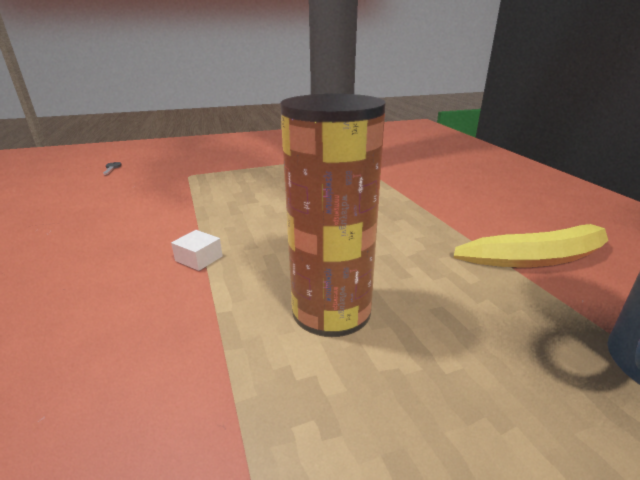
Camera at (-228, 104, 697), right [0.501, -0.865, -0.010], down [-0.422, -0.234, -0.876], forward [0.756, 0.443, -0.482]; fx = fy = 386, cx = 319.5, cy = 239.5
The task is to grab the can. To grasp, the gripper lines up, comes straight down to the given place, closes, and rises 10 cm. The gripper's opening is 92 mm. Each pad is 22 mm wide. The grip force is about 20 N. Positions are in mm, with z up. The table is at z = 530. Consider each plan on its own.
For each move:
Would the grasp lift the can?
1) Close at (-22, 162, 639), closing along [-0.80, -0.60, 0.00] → No.
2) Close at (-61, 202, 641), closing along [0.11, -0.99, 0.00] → Yes.
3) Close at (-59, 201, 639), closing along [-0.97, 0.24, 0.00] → Yes.
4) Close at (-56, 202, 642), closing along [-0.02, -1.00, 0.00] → Yes.
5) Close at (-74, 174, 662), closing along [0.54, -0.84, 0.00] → No.
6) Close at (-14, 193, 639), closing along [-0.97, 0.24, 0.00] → No.
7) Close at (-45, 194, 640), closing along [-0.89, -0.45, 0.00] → Yes.
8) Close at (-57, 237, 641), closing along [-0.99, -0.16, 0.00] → No.
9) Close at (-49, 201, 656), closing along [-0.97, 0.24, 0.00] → Yes.
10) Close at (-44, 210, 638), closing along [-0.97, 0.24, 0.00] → Yes.
